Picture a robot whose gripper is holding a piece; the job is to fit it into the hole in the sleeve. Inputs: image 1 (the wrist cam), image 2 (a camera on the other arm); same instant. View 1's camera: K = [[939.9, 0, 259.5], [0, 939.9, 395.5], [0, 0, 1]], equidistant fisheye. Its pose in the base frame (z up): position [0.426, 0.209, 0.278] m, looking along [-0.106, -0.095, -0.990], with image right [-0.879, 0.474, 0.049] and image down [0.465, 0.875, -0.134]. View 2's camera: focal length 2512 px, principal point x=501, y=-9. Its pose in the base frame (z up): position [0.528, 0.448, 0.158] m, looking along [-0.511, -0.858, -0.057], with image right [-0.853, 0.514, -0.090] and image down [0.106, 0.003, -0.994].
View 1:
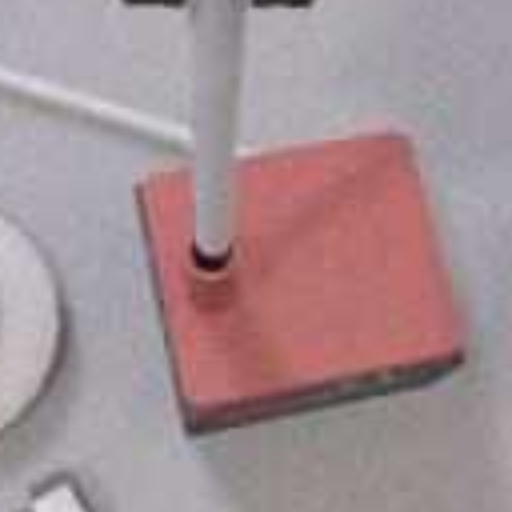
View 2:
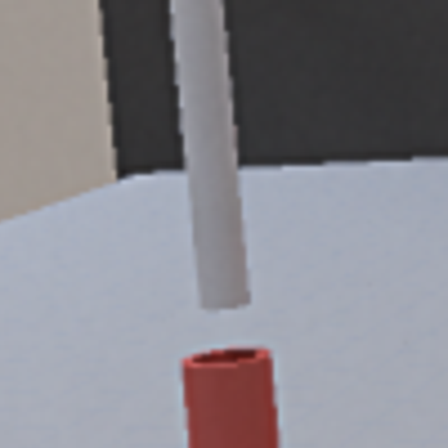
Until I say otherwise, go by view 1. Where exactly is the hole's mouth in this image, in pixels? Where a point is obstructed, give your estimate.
x=211, y=252
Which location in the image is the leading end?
x=213, y=240
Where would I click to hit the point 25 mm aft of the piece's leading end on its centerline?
x=214, y=197
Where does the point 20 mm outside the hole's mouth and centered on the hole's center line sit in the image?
x=210, y=220
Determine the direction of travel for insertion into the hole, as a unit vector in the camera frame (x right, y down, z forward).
[-0.05, 0.13, 0.99]
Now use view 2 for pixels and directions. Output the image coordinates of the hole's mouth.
x=225, y=356
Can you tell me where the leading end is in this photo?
x=225, y=305
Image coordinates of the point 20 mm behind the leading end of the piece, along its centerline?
x=210, y=146
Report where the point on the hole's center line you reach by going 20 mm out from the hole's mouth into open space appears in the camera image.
x=210, y=198
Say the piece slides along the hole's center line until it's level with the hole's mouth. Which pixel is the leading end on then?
x=230, y=355
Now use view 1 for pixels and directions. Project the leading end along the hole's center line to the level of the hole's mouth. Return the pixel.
x=213, y=250
